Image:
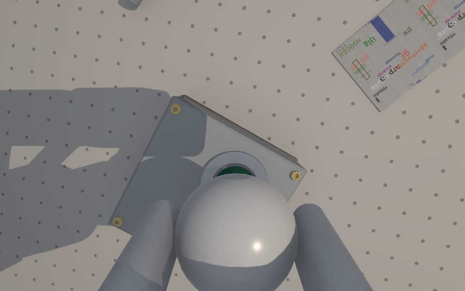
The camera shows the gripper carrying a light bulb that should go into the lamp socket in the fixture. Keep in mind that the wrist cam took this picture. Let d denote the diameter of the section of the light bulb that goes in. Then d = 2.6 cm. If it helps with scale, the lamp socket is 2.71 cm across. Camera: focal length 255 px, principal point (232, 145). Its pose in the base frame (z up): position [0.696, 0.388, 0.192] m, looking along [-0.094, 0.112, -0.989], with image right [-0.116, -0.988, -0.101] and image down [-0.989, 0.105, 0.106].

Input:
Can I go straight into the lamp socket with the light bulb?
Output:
Yes. It's lined up and straight, so guide it straight in.
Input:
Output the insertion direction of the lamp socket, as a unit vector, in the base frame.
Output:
[0.07, 0.09, -0.99]
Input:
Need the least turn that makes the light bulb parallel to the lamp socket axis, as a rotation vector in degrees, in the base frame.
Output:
[0, 0, 0]
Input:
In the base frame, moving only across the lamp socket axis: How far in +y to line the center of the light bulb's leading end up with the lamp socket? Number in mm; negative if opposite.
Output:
0.1
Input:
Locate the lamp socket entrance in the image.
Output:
(234, 185)
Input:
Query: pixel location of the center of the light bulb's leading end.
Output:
(234, 186)
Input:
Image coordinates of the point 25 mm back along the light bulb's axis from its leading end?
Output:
(235, 203)
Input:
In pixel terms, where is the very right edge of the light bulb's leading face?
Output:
(255, 186)
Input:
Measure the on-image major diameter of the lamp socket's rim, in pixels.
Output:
46
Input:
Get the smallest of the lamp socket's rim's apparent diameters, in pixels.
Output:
44
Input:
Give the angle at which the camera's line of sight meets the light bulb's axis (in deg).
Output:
19
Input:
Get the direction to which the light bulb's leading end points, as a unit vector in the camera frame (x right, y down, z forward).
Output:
[0.00, -0.16, 0.99]
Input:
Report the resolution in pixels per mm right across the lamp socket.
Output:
1.7
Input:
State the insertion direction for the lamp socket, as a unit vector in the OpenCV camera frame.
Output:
[0.00, -0.16, 0.99]
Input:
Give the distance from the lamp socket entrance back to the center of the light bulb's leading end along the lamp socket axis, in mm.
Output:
1.9
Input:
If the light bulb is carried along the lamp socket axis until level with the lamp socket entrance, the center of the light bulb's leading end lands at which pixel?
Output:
(234, 185)
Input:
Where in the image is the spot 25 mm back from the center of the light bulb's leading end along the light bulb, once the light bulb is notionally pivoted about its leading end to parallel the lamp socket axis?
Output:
(235, 203)
